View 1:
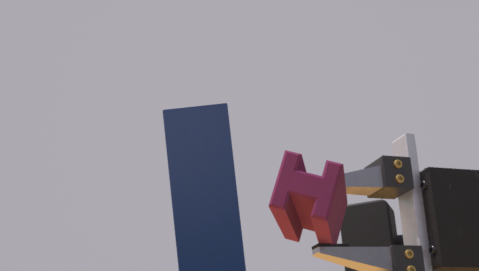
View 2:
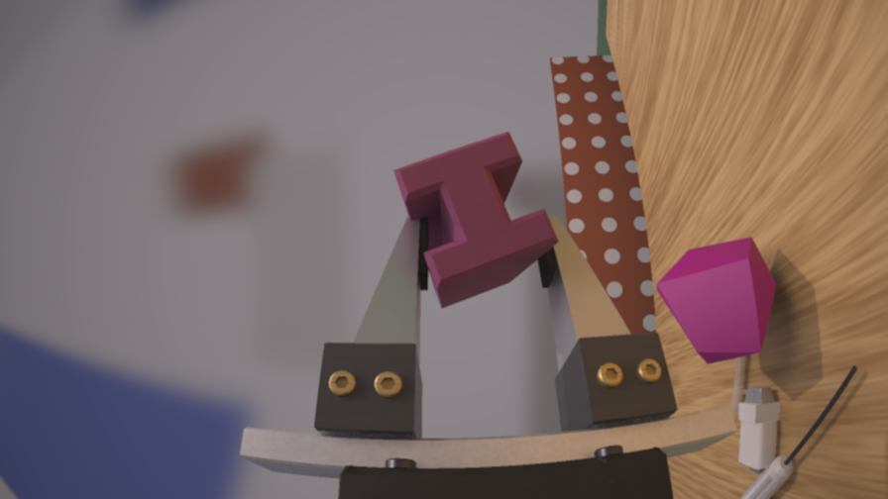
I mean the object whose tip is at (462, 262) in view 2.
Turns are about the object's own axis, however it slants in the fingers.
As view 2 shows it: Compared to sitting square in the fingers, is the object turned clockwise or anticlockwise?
anticlockwise
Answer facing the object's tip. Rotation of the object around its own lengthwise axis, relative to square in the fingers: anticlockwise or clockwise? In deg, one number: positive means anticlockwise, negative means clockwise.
-20
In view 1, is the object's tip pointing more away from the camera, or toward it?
toward
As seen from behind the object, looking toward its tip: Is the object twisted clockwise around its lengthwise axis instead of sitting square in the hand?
no
